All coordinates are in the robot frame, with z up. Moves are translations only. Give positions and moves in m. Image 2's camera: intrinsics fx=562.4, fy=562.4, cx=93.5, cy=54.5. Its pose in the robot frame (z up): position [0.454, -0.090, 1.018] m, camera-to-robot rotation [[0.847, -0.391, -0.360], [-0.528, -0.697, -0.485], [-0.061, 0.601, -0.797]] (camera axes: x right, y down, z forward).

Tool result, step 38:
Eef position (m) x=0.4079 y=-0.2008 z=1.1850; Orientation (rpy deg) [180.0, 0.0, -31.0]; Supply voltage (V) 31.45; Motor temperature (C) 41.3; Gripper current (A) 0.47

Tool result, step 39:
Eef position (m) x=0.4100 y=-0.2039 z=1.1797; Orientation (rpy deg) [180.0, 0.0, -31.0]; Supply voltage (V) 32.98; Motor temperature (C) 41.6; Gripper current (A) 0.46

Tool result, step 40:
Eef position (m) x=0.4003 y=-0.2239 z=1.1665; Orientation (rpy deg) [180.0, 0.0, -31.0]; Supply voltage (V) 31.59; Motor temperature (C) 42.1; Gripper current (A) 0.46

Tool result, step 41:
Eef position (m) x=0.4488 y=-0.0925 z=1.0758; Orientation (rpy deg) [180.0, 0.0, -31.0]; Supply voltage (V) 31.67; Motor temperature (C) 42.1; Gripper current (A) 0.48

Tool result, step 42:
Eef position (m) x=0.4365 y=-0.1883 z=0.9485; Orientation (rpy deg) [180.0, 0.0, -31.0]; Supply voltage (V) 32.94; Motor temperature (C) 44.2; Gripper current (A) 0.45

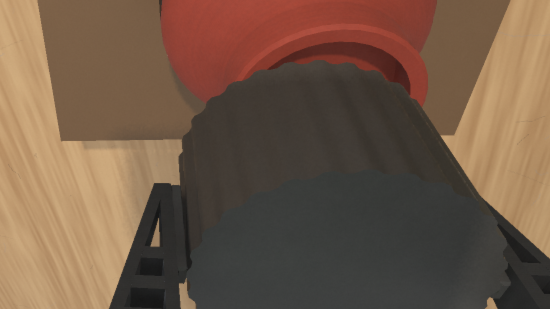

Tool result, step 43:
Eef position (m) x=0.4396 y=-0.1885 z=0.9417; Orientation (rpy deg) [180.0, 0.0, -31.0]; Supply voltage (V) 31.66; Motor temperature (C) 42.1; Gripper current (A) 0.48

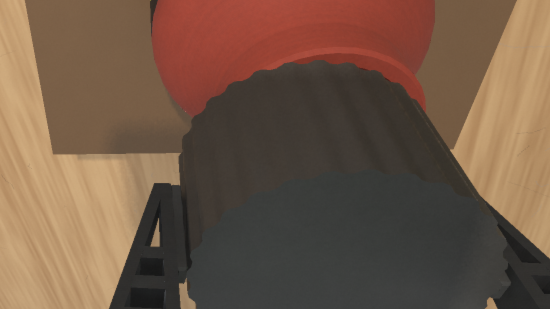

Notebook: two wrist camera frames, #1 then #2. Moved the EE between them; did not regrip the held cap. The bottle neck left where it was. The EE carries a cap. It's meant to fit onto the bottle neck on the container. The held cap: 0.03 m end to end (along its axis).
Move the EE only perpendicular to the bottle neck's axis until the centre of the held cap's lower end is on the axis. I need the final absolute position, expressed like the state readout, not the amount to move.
x=0.4456 y=-0.1914 z=0.9417
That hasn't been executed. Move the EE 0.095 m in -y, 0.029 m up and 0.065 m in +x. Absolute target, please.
x=0.5046 y=-0.2835 z=0.9707
